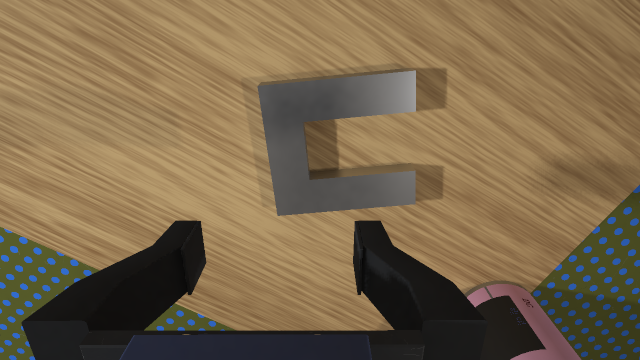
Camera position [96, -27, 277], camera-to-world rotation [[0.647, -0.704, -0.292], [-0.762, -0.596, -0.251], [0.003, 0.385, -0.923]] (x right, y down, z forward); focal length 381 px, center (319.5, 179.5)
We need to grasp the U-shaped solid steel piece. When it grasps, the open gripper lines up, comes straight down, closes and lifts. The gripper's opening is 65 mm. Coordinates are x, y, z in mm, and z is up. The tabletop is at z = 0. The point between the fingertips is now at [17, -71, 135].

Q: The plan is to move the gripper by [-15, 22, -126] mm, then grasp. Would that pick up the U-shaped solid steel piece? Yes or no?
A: No

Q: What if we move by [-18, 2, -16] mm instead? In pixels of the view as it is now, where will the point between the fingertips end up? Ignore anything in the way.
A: [255, 246]

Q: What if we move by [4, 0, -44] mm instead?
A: [291, 193]
